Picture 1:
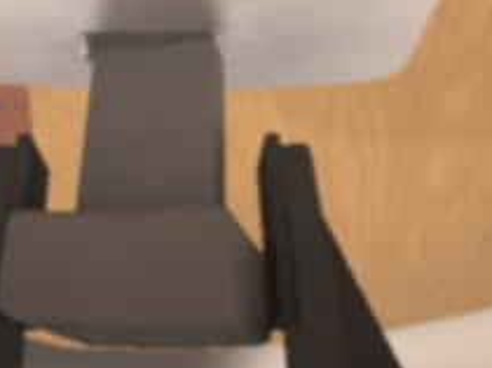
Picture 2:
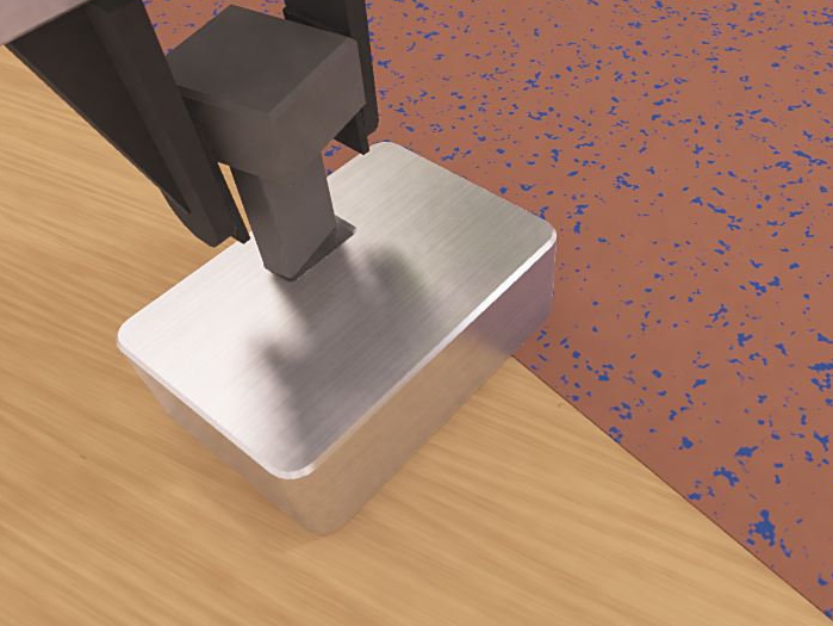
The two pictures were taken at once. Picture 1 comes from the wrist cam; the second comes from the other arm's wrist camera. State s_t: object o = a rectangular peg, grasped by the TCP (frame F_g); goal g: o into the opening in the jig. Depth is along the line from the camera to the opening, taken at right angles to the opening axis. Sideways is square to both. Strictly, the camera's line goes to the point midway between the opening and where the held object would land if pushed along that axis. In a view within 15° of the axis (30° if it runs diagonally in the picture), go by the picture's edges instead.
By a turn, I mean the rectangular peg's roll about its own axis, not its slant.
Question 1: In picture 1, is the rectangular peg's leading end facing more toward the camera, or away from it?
Away
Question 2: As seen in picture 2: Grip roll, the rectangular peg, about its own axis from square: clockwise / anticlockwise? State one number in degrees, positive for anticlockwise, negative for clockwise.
14.7
